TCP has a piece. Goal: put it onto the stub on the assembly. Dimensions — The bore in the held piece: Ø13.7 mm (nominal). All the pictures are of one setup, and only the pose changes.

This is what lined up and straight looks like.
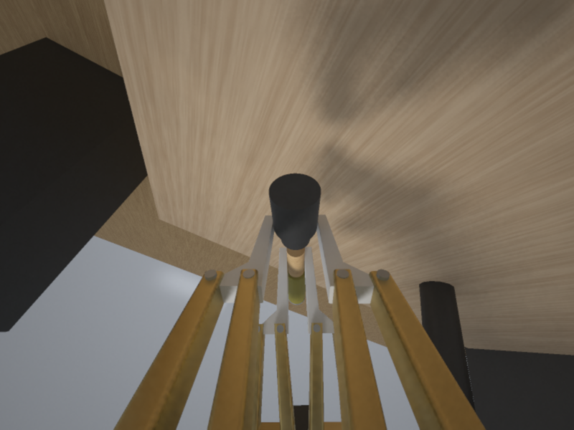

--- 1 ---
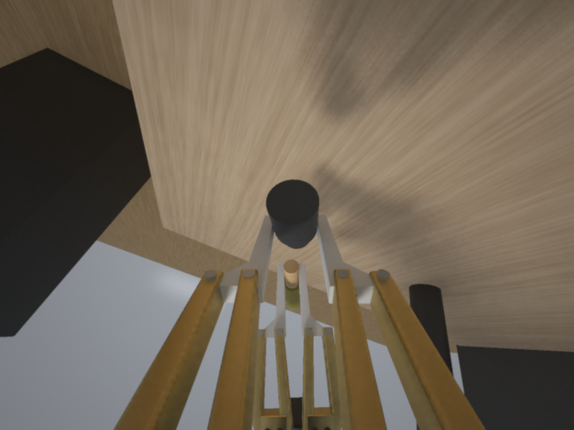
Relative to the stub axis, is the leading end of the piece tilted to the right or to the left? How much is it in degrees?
right, 3 degrees

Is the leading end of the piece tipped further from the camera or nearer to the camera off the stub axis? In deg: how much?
further, 11 degrees

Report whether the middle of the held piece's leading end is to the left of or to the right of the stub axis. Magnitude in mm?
right, 5 mm

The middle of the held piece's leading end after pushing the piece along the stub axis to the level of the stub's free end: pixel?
(297, 268)

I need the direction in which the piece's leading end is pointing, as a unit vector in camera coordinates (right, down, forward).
[0.09, 0.48, 0.87]

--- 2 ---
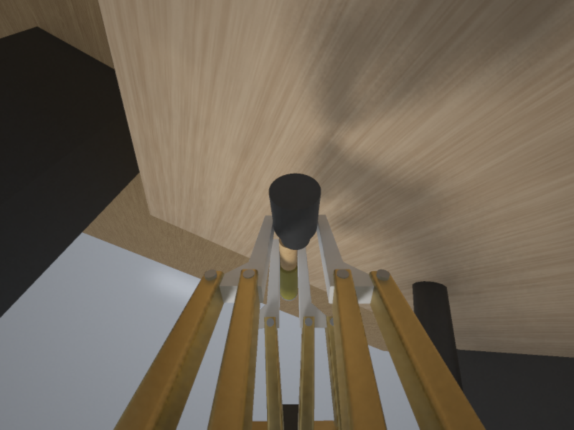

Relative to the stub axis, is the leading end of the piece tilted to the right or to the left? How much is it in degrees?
right, 2 degrees

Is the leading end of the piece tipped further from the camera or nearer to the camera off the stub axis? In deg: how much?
0 degrees

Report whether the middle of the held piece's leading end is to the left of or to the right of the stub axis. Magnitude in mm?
right, 5 mm

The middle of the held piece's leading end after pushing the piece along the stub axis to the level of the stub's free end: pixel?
(295, 241)

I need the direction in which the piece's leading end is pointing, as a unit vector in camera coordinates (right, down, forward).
[0.04, 0.64, 0.77]

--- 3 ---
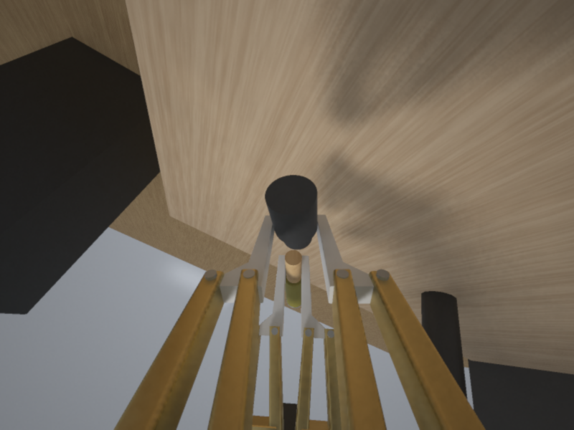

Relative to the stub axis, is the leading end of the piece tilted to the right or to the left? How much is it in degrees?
right, 5 degrees

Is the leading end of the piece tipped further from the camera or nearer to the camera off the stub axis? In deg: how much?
further, 3 degrees

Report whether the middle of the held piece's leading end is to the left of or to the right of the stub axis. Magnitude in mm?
right, 3 mm

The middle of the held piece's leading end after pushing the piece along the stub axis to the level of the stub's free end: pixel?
(297, 257)

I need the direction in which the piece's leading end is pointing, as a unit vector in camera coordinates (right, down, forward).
[0.12, 0.59, 0.80]
